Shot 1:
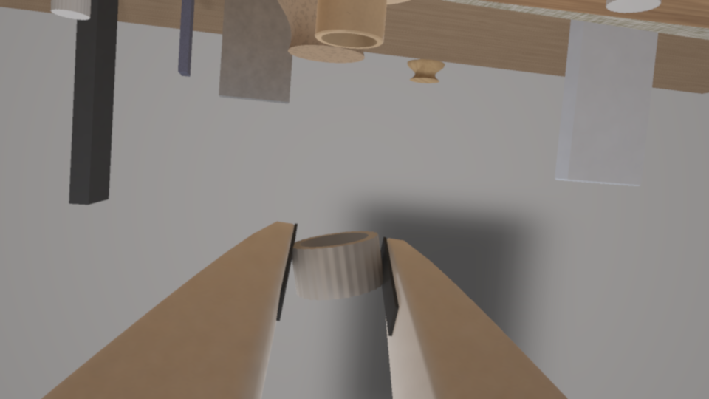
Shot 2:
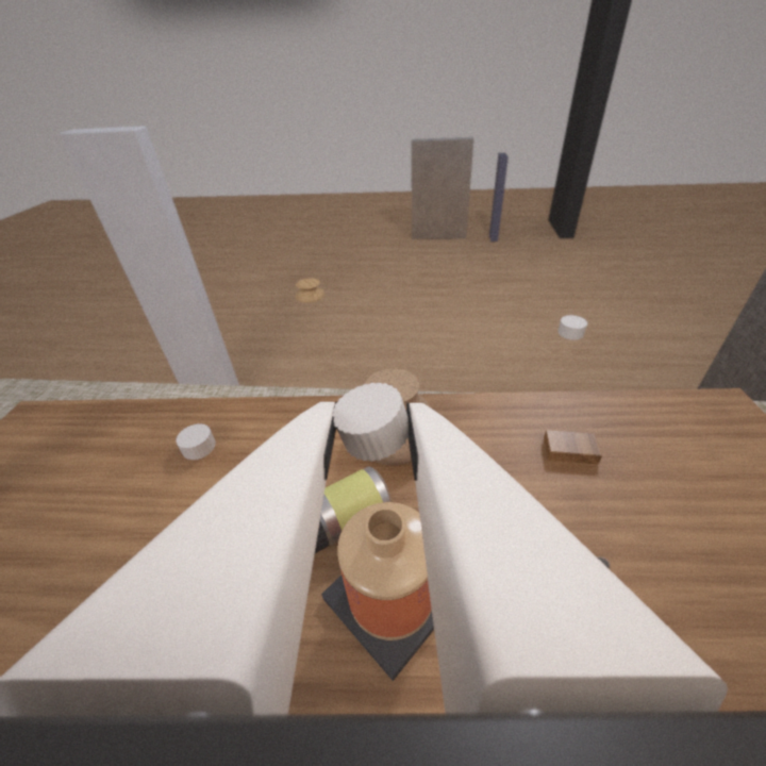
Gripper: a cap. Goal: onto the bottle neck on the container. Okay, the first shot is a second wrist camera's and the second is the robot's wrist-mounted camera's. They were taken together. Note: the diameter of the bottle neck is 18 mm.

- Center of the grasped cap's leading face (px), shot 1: (334, 239)
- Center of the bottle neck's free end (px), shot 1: (349, 40)
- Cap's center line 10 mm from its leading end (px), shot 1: (338, 275)
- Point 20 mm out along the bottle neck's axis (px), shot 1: (343, 117)
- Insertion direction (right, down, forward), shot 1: [0.08, -1.00, -0.06]
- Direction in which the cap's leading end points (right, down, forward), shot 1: [-0.13, -0.99, -0.08]
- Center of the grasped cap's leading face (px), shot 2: (377, 433)
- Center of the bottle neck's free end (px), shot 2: (385, 524)
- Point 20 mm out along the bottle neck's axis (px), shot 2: (382, 496)
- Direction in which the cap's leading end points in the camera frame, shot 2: [0.25, 0.76, 0.60]
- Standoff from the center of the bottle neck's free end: 53 mm
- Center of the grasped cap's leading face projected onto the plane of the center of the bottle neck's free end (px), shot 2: (384, 517)
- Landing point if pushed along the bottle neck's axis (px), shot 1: (349, 43)
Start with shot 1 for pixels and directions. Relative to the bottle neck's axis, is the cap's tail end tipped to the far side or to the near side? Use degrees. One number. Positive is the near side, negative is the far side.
-1
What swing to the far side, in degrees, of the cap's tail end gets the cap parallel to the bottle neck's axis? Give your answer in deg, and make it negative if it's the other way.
-1
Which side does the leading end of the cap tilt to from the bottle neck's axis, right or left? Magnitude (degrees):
Left, 12 deg
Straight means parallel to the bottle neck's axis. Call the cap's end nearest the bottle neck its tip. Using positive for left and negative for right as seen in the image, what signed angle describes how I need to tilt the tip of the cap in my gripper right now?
-12°
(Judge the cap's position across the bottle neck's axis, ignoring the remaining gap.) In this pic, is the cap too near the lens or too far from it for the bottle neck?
Too far
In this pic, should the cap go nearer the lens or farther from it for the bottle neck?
Nearer
